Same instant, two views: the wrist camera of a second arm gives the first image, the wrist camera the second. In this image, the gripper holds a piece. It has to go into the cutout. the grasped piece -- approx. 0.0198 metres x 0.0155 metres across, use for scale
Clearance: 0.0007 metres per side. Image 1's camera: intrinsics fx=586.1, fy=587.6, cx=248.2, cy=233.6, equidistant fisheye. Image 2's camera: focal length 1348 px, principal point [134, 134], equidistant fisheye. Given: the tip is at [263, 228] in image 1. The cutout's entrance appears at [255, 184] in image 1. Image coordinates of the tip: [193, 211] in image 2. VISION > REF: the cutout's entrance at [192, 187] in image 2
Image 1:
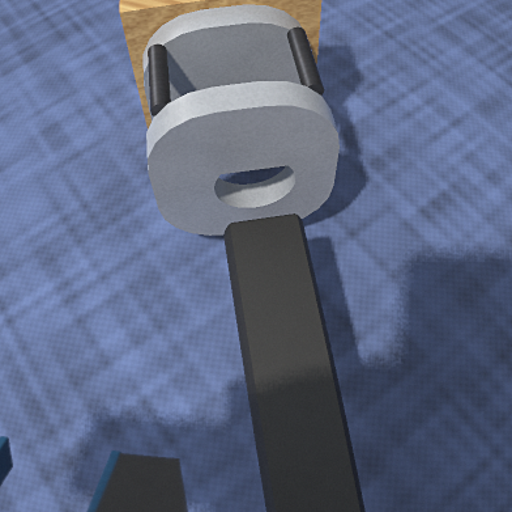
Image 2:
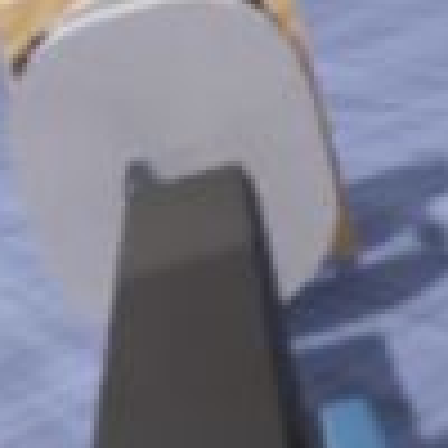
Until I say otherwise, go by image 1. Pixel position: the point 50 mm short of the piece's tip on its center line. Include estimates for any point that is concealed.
[300, 429]
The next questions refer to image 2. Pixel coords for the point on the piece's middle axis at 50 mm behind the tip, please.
[197, 337]
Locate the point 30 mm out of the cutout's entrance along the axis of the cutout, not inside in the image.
[194, 246]
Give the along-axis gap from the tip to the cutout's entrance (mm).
13 mm
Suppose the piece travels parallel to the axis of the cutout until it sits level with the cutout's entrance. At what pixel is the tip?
[192, 186]
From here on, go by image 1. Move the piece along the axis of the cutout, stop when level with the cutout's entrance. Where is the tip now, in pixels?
[255, 184]
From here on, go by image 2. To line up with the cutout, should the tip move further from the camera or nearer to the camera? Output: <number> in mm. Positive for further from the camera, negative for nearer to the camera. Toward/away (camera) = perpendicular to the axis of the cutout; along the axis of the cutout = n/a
0
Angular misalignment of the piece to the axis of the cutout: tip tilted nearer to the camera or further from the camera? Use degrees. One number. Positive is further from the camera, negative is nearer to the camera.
0
